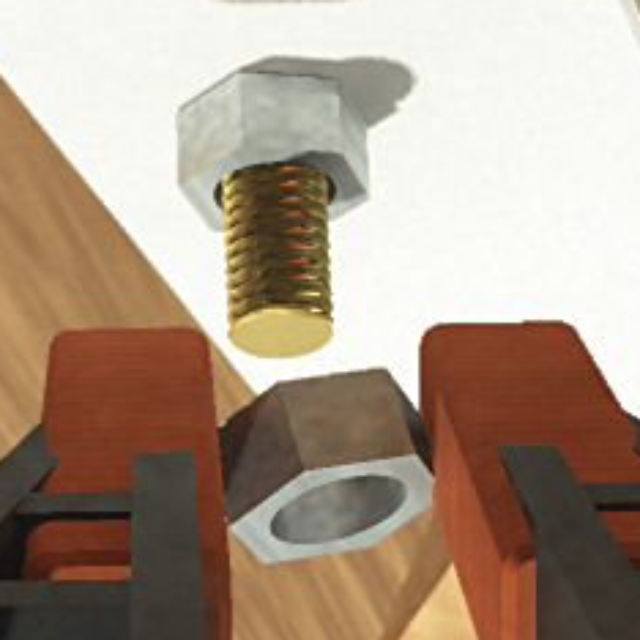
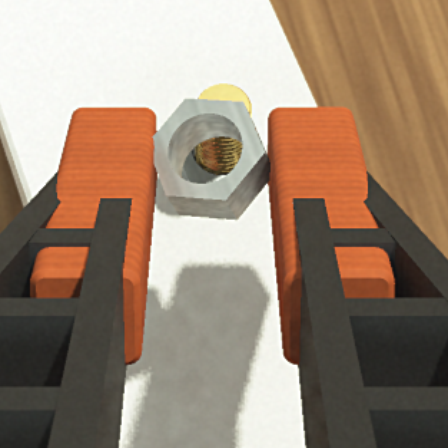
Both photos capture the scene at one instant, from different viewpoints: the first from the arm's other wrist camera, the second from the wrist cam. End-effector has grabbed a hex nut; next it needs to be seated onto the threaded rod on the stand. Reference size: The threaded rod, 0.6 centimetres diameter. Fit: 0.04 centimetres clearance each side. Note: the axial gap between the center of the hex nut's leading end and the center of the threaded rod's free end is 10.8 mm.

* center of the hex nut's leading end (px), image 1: (309, 418)
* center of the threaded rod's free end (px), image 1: (280, 337)
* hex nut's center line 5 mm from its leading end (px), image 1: (338, 508)
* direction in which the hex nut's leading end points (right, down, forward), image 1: [-0.23, -0.83, 0.50]
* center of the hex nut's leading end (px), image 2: (217, 170)
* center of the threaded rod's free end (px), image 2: (223, 107)
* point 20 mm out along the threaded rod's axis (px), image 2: (224, 4)
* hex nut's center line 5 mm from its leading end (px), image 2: (205, 148)
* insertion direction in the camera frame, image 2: [0.00, 0.47, 0.88]
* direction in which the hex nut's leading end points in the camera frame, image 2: [0.23, 0.44, 0.87]
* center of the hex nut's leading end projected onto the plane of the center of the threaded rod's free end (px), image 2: (217, 217)
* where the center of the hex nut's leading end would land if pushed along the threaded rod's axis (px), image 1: (300, 226)
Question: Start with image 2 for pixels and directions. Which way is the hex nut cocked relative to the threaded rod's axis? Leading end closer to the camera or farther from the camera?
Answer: farther
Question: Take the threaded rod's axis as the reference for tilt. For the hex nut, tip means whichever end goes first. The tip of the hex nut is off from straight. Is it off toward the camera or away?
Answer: away
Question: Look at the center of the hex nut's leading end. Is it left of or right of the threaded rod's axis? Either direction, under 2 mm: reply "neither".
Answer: neither
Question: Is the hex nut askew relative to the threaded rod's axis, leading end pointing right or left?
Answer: right
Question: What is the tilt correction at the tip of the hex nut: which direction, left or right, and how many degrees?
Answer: Left, 13°
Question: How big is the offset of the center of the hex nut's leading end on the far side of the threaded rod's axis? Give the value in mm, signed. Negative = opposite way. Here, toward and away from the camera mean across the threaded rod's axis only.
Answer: -12
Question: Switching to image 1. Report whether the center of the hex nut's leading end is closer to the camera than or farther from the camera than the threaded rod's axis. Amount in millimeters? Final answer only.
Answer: closer, 12 mm
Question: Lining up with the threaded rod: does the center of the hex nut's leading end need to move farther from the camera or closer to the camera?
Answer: farther
